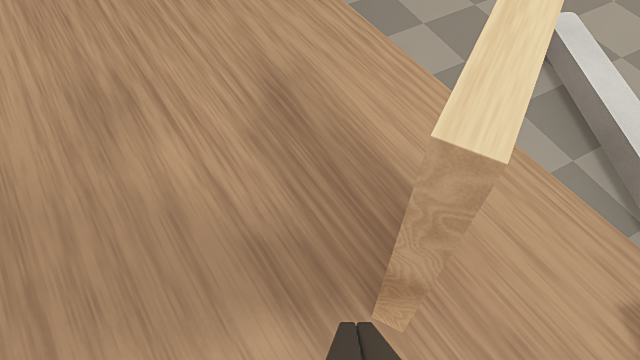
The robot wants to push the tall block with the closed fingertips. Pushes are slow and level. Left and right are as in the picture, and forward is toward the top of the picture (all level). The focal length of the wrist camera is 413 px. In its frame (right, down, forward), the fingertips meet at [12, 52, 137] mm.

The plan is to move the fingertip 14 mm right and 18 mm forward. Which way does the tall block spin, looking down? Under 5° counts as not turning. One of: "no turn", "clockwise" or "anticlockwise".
no turn

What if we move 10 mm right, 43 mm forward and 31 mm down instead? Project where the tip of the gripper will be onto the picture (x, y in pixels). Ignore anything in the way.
[370, 253]
